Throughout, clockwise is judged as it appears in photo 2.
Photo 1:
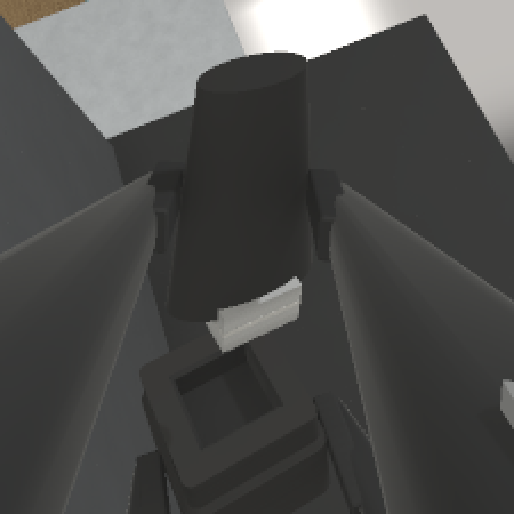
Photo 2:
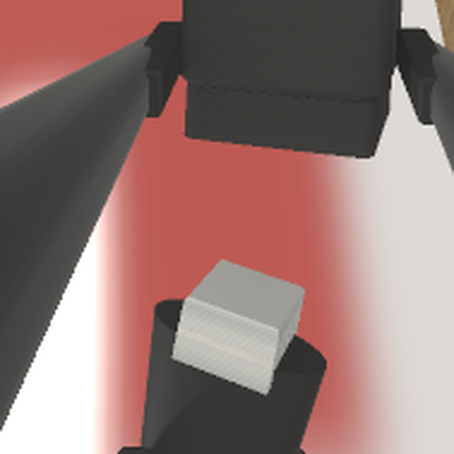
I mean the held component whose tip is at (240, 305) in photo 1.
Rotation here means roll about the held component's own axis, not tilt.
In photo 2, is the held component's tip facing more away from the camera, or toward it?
toward
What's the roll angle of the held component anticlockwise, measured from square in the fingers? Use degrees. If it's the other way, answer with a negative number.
-31
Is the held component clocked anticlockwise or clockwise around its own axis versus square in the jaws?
clockwise
